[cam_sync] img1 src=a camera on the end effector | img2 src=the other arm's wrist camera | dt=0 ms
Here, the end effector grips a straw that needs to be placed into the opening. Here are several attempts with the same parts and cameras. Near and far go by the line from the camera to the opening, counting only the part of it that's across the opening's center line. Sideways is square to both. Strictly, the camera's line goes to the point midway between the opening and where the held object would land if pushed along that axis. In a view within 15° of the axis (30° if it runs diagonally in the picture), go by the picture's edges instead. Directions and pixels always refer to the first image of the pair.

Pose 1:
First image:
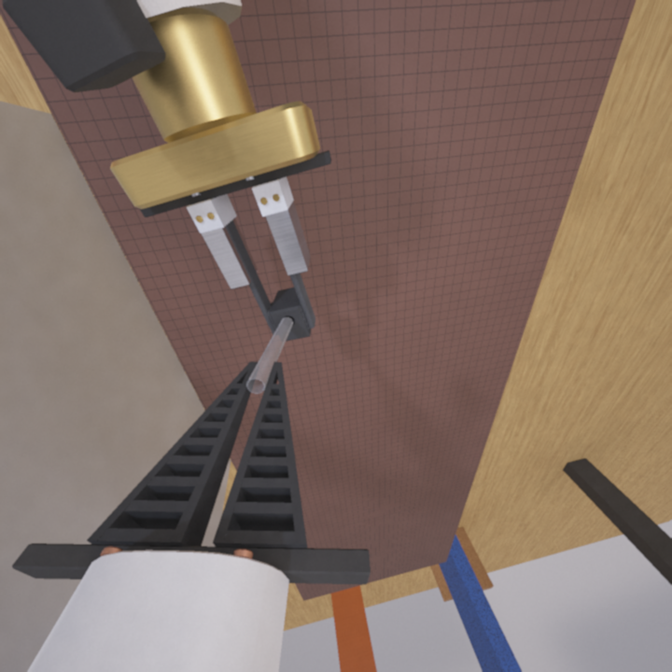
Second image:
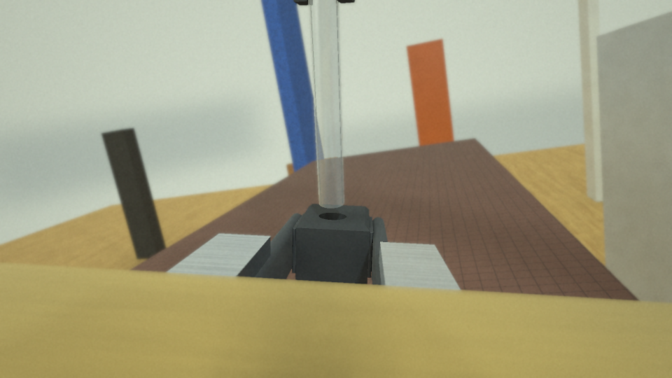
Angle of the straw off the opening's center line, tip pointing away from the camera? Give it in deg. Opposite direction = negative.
11

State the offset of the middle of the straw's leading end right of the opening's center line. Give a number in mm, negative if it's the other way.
-1

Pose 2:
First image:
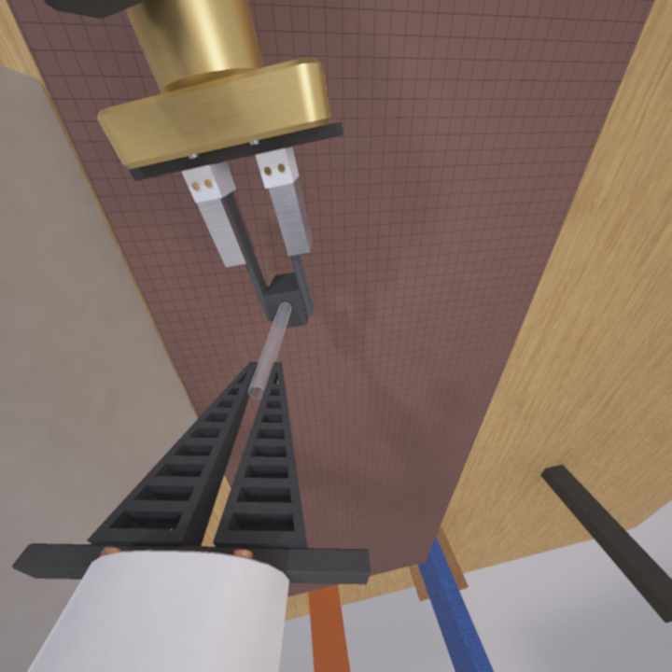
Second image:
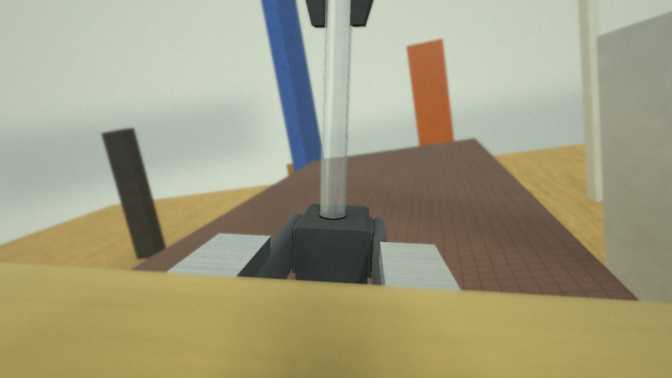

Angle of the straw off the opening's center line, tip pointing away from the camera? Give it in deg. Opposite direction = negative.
0

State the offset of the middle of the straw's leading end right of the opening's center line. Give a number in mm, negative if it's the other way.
0

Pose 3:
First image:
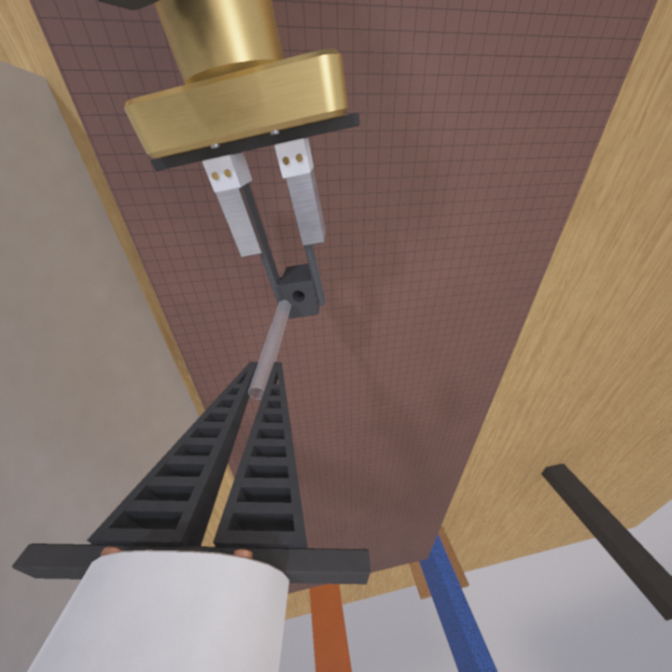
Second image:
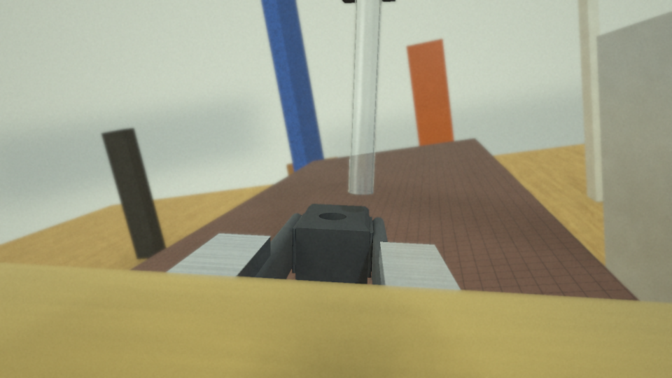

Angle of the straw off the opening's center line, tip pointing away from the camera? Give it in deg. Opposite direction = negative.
-1

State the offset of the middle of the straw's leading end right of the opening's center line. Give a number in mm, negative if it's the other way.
-8
